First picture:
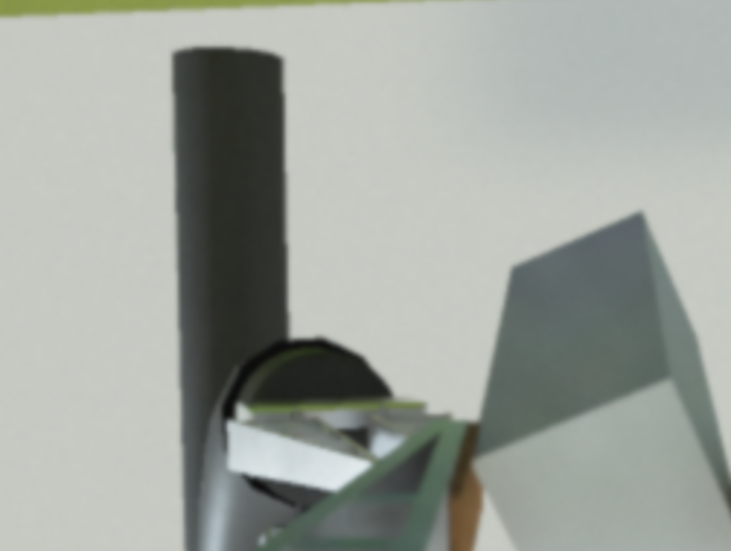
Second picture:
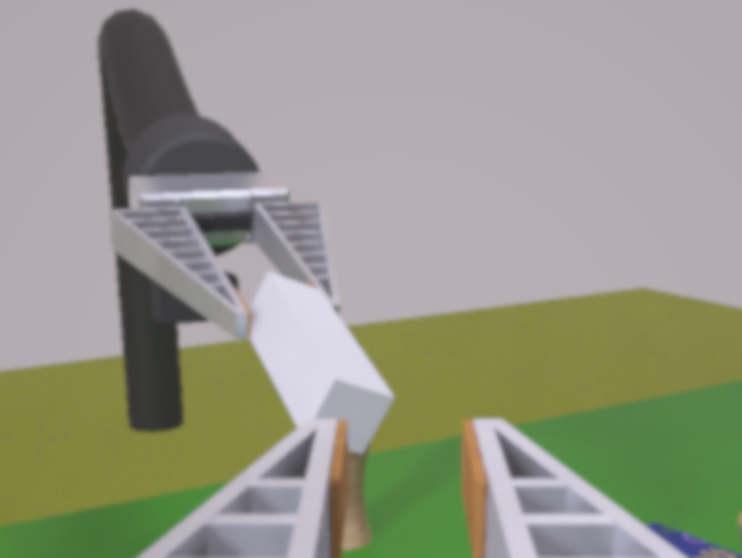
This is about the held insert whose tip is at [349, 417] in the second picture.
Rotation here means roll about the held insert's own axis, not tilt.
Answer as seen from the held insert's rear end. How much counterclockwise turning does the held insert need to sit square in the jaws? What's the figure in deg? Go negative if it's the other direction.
-24
